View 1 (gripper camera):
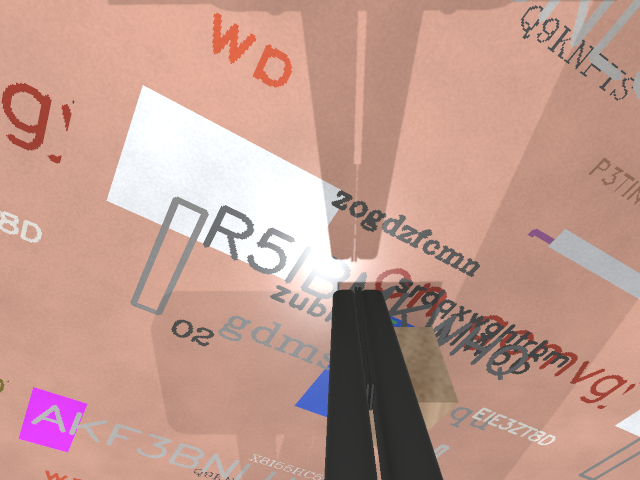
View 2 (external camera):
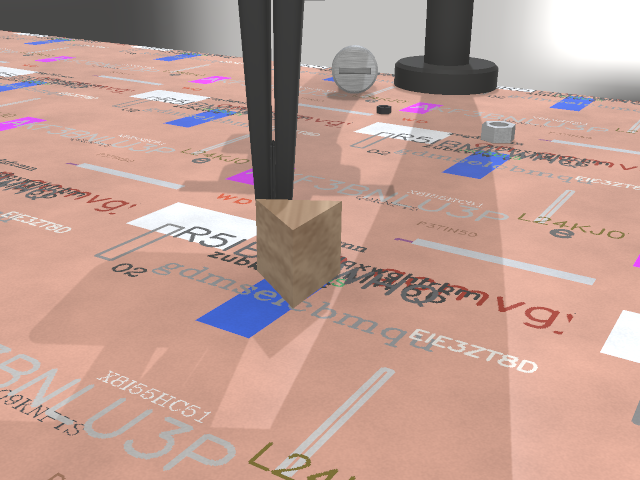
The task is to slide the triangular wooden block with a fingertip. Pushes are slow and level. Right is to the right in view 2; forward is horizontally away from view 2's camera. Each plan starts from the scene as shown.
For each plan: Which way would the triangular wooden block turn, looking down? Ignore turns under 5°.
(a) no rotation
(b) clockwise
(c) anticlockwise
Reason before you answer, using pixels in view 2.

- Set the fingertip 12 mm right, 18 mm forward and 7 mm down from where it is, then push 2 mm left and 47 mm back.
Center of mass: (296, 247)
Path: (304, 220) to (297, 264)
The line of the push goes through the center of mass.
That leaves almost no lever to turn it.
Answer: a

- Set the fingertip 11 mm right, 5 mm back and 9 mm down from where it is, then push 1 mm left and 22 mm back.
Center of mass: (296, 247)
Path: (301, 243) to (297, 265)
The line of the push goes through the center of mass.
That leaves almost no lever to turn it.
Answer: a
